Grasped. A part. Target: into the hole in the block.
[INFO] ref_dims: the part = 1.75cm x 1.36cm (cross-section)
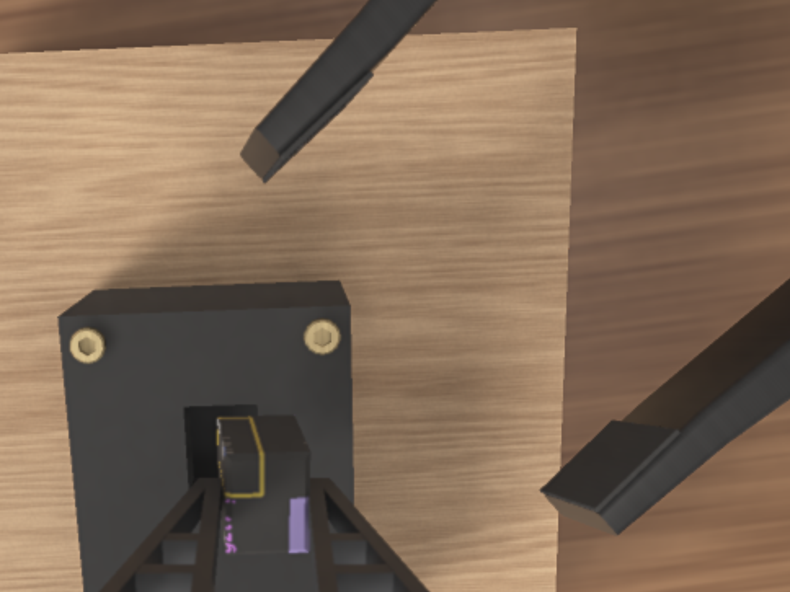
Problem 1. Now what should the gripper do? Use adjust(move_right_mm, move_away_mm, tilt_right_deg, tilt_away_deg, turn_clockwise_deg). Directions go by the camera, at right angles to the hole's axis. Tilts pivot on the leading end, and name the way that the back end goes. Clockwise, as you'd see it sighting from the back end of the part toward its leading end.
adjust(-6.4, 3.5, -7, -2, -2)
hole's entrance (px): (222, 450)
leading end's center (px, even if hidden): (255, 460)
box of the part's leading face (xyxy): [222, 418, 288, 502]
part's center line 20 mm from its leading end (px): (267, 501)
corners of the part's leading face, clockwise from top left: (222, 420), (288, 418), (287, 499), (223, 502)
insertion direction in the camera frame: [0.02, -0.27, 0.96]
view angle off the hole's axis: 16°
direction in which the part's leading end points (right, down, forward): [-0.10, -0.32, 0.94]
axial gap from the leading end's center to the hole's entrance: 15 mm
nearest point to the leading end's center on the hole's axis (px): (218, 474)
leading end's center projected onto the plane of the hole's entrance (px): (257, 438)
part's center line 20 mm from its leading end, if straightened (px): (252, 495)
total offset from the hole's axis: 7 mm
